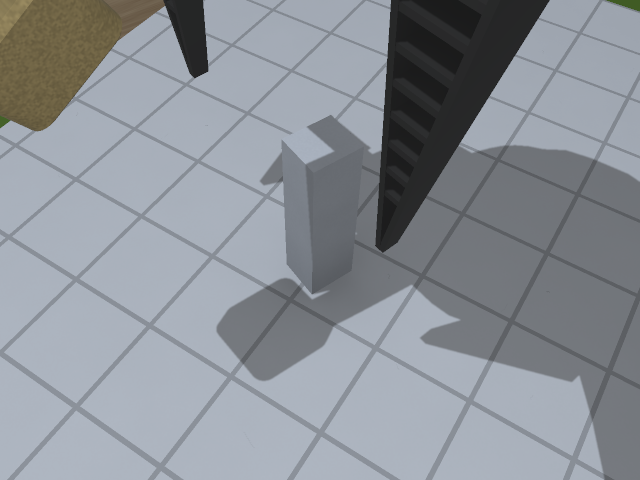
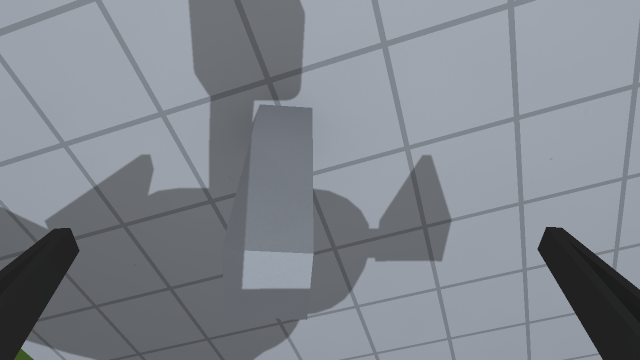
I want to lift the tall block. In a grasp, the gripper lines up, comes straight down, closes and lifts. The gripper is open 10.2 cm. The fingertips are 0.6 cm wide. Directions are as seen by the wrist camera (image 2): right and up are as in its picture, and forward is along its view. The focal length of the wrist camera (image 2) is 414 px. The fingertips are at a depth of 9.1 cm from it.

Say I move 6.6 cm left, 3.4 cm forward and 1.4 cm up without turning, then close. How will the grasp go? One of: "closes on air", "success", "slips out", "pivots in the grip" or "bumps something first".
bumps something first

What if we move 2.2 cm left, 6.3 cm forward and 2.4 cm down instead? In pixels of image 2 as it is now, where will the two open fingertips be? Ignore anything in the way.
(116, 281) and (392, 279)
